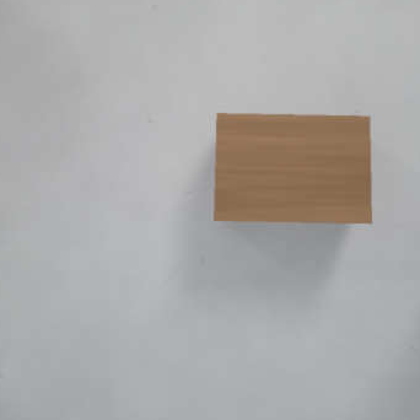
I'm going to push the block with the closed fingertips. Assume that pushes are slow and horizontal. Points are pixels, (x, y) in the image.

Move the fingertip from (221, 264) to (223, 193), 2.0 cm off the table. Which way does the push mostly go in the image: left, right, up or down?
up

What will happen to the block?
It slides, and turns clockwise by about 20° (seen from above).
